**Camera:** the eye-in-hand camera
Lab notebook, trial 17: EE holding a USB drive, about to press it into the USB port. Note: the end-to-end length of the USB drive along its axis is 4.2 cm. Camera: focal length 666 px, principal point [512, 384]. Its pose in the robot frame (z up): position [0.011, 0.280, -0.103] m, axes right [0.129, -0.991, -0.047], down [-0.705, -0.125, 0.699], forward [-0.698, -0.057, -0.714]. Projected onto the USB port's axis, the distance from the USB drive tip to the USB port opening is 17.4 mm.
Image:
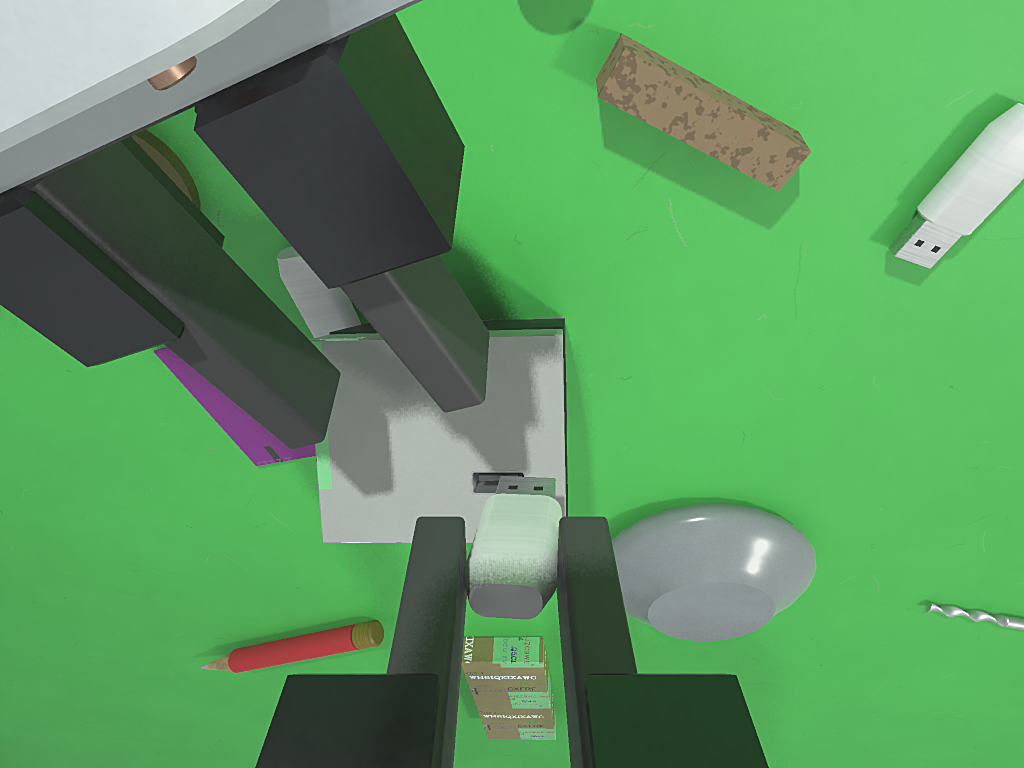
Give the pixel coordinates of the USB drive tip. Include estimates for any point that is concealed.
[528, 486]
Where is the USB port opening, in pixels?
[498, 482]
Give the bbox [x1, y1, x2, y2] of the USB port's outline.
[472, 472, 524, 492]
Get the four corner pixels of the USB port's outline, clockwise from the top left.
[472, 472], [523, 472], [524, 492], [473, 492]
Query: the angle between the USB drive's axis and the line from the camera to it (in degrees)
25.8 degrees
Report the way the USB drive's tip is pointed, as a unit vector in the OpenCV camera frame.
[0.11, -0.29, 0.95]
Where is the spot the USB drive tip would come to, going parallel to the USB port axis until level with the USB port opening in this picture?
[532, 463]
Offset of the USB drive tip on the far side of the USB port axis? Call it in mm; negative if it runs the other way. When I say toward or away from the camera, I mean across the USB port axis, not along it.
-6.8
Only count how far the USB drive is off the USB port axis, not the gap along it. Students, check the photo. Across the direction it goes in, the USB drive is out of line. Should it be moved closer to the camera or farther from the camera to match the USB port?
Farther
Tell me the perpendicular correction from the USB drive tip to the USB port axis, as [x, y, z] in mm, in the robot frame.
[-5.4, 7.4, 2.7]
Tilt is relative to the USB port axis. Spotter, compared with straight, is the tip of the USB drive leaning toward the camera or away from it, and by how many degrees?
Toward the camera, 7.7°
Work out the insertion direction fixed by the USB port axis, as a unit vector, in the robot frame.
[-0.56, -0.11, -0.82]
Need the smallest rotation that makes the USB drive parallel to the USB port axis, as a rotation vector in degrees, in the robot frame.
[0, 8, -1]
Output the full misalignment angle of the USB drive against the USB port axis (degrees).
7.7 degrees
